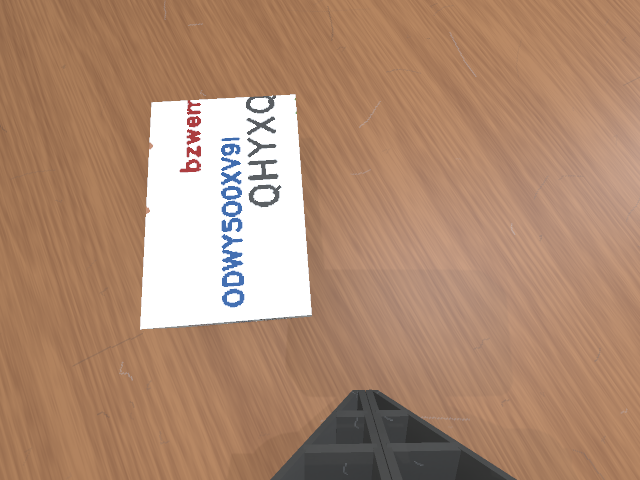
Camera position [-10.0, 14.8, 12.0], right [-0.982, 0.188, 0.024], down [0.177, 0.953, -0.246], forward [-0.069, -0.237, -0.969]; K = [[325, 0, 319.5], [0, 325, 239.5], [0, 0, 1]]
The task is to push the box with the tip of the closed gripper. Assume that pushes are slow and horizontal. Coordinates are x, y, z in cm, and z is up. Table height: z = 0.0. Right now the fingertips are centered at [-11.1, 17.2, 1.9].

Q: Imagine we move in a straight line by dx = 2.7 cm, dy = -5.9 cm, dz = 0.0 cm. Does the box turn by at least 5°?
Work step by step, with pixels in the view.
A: The push goes from [364, 401] to [242, 224].
In the view, it goes mostly up.
The center of mass is at [236, 215]. Projected to the push's height, it's at [232, 210].
The push's line passes through the center of mass.
Pushing up, through the center of mass, slides it with almost no turn.
Answer: No.

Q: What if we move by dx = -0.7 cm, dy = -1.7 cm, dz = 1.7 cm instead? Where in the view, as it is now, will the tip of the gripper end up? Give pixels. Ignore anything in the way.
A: [385, 336]

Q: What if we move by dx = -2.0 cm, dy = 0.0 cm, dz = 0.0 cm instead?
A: [430, 386]

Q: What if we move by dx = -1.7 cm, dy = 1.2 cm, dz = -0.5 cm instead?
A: [426, 428]

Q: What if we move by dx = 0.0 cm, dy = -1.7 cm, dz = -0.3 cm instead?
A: [350, 340]

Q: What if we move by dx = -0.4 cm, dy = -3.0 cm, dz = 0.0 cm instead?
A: [355, 293]
